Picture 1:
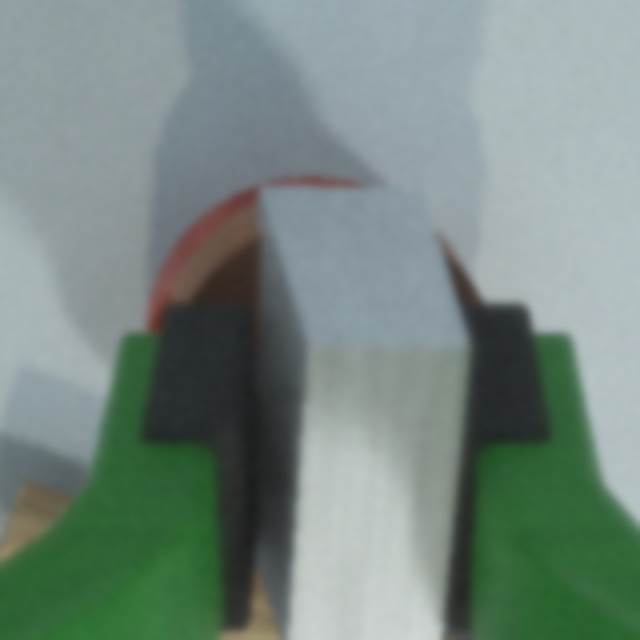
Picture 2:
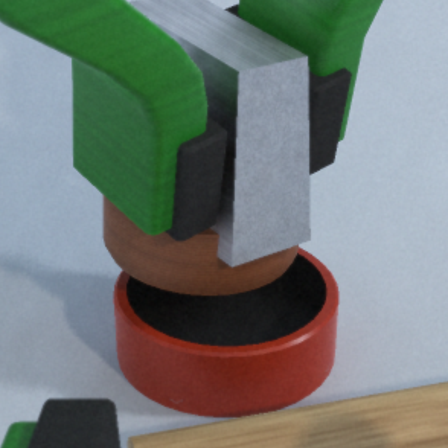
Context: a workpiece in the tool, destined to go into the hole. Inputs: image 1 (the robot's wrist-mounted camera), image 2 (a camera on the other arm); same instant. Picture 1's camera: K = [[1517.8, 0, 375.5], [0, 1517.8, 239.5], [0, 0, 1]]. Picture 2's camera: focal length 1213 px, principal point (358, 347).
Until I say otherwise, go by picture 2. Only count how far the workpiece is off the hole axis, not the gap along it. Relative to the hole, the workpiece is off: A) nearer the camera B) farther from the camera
B

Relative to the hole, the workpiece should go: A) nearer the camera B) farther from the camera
A

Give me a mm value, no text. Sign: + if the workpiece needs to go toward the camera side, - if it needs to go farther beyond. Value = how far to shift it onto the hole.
4.5

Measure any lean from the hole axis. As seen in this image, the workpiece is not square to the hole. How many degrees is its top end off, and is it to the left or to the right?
3.3 degrees, to the right

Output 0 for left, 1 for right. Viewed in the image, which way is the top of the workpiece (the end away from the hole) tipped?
1

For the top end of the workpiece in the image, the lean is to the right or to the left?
right

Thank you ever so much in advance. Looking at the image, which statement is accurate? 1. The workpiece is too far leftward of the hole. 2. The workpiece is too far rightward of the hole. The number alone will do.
1
